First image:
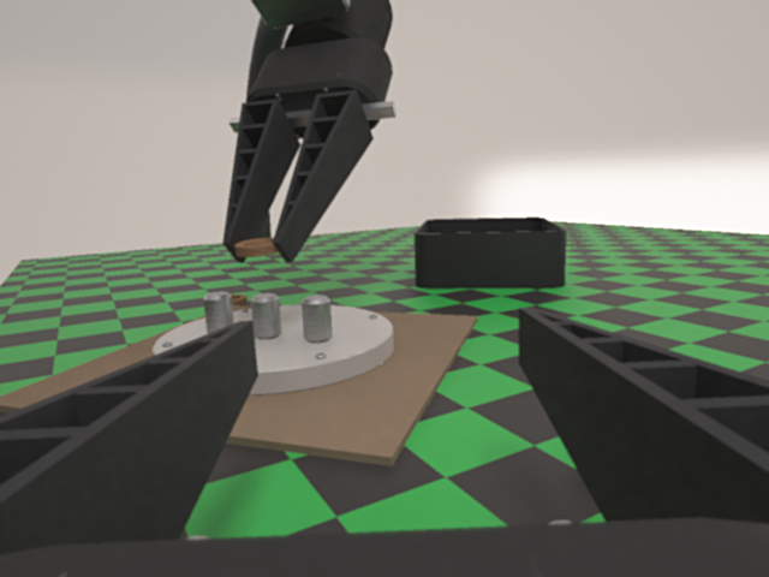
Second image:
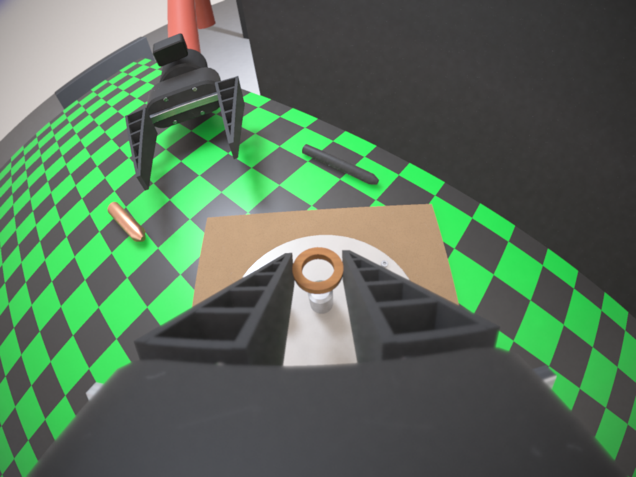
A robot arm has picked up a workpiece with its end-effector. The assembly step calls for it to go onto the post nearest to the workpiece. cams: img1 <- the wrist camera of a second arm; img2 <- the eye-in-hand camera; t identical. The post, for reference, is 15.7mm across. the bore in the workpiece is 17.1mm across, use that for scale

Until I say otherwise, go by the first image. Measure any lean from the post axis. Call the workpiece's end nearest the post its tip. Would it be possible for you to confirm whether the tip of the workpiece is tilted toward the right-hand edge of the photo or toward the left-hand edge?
It is tilted toward the right-hand edge.

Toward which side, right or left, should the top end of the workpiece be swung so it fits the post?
right

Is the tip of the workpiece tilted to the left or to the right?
The tip is tilted to the right.

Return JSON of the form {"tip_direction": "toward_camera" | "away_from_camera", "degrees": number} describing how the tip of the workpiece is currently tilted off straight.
{"tip_direction": "away_from_camera", "degrees": 4}
